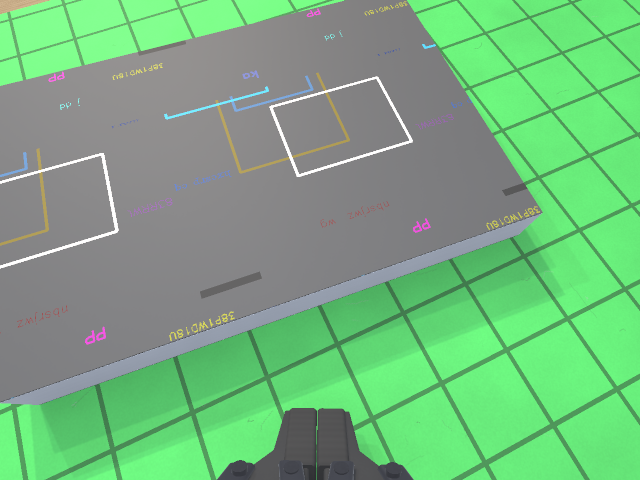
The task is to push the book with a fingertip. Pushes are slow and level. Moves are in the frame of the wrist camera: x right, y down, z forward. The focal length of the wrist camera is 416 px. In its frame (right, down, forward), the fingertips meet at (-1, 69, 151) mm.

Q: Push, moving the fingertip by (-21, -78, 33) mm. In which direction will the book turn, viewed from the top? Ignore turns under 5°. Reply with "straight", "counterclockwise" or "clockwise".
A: straight
